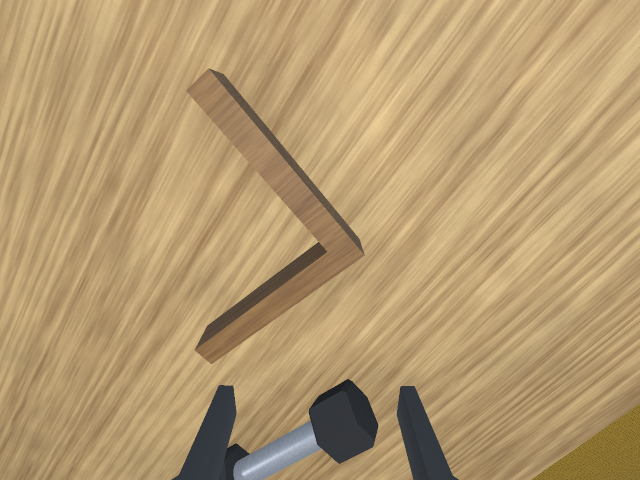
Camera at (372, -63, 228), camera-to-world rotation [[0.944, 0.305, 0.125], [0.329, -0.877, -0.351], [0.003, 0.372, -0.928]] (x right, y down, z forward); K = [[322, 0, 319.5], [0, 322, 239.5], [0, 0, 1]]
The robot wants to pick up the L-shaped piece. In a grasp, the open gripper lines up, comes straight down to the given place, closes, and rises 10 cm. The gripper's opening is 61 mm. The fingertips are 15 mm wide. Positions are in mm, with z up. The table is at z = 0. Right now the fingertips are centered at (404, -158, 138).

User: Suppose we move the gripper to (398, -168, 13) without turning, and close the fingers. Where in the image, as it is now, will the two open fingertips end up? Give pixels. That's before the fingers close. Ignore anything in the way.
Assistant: (265, 267) and (347, 268)

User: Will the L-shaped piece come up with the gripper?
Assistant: Yes.

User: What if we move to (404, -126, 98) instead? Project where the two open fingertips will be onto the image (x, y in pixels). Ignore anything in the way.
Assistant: (273, 276) and (407, 277)

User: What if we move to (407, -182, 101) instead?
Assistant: (247, 374) and (366, 374)

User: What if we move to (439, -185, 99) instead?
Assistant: (306, 390) and (421, 391)

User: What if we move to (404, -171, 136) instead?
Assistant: (227, 420) and (383, 421)

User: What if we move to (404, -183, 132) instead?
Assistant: (224, 430) and (369, 431)

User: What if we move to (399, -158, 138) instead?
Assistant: (221, 396) and (385, 397)
